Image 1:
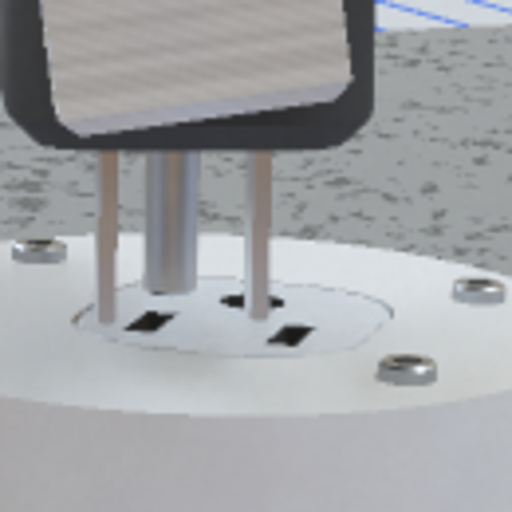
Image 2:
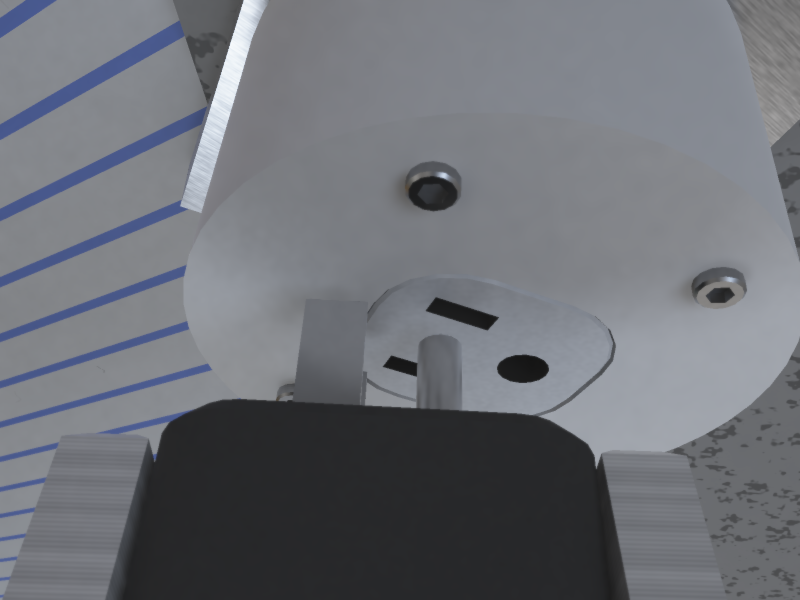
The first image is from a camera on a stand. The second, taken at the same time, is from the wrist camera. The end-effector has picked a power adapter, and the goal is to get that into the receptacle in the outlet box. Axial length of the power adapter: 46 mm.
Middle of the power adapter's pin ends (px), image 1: (175, 305)
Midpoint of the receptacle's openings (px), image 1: (235, 315)
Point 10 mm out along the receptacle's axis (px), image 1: (241, 206)
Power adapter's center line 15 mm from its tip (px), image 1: (178, 132)
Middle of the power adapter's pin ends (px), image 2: (385, 341)
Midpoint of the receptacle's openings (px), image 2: (478, 355)
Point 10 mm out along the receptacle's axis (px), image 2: (476, 431)
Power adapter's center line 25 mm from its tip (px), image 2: (372, 564)
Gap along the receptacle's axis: 3 mm
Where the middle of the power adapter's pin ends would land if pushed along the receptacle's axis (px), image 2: (388, 315)
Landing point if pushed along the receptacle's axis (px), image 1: (173, 344)
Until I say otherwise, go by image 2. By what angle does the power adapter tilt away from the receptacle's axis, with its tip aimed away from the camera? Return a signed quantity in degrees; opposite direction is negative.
+1
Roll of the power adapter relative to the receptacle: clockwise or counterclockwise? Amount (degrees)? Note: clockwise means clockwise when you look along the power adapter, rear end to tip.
Counterclockwise, 21°
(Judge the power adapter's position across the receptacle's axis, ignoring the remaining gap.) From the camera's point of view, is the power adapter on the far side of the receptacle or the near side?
The near side
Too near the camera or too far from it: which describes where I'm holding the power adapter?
Too near the camera.
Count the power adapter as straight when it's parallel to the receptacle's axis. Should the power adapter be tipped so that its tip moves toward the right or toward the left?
Its tip should move toward the right.
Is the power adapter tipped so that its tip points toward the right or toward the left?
Its tip points toward the left.
